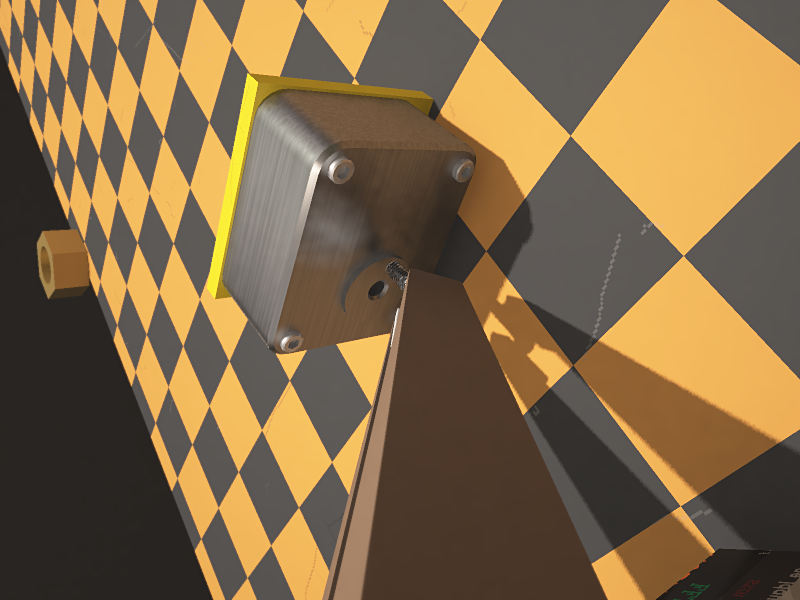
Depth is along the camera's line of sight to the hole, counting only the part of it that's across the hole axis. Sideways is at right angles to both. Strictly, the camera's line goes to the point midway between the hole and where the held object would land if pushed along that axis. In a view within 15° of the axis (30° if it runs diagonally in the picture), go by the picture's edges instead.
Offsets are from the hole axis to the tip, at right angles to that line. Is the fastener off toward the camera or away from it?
toward
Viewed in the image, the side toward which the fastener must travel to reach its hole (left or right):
Left
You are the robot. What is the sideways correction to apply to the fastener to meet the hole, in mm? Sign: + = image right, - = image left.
-6 mm
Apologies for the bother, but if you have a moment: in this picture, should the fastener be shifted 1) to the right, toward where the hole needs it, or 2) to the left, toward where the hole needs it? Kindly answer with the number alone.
2
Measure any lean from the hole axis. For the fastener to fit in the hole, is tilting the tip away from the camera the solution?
Yes
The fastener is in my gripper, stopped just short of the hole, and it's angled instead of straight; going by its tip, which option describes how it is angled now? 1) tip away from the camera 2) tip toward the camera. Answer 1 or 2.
2
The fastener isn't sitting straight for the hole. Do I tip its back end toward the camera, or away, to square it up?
Toward
